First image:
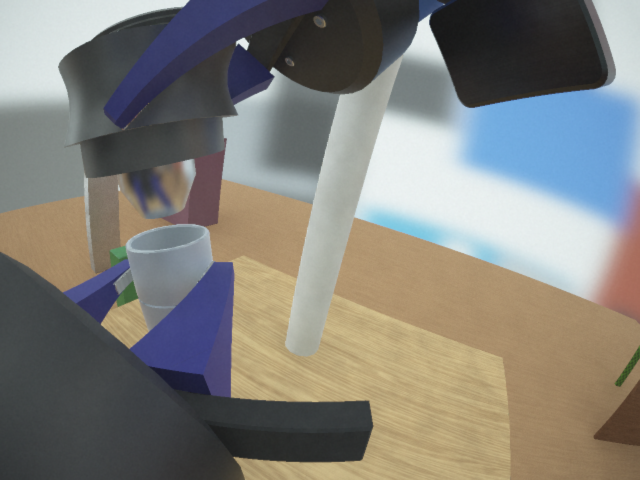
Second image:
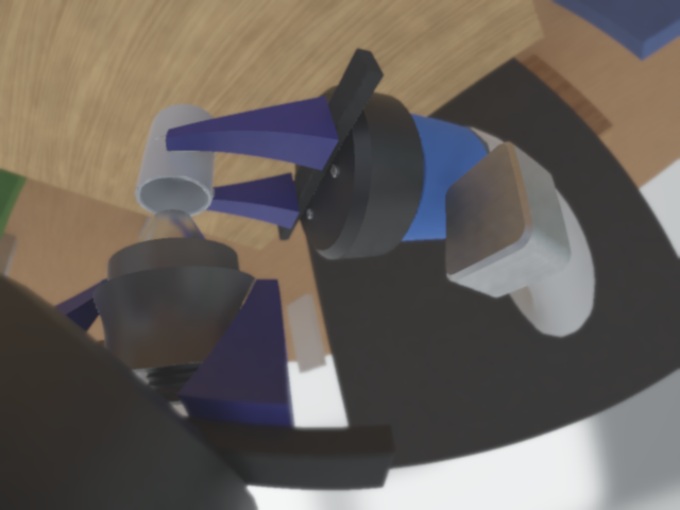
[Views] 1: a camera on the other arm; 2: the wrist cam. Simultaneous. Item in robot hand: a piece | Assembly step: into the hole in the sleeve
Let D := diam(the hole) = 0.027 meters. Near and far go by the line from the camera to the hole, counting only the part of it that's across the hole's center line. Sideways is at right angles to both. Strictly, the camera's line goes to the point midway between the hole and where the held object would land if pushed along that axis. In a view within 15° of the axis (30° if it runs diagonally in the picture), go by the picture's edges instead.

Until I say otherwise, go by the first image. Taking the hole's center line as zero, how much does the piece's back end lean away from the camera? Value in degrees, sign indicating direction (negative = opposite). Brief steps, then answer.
If it were straight, the piece would be seen about 79° from end-on
It's seen about 75° from end-on
Its back end leans 79 - 75 = 4° towards the camera, so its tip points away from the camera
So: -4
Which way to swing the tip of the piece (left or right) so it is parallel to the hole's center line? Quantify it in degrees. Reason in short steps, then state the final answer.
Tip at (163, 210)
50 mm back along its center line: (147, 62)
If it were straight, that would be at (156, 64)
The difference has a component of 9.8 px left
At about 2.98 px/mm, that's 9.8 / 2.98 = 3.3 mm
Its back end leans asin(3.3 / 50) = 4° that way, so its tip points right
So: 4° left
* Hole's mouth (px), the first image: (166, 236)
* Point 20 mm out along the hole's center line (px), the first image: (159, 178)
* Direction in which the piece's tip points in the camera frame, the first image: [0.02, 0.90, 0.43]
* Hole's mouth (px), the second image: (173, 199)
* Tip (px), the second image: (171, 219)
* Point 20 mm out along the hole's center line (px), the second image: (168, 247)
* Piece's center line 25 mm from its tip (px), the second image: (174, 285)
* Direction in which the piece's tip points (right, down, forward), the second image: [-0.23, -0.93, 0.27]
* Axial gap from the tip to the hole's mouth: 9.1 mm
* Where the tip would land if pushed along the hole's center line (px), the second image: (173, 199)
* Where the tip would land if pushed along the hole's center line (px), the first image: (166, 236)
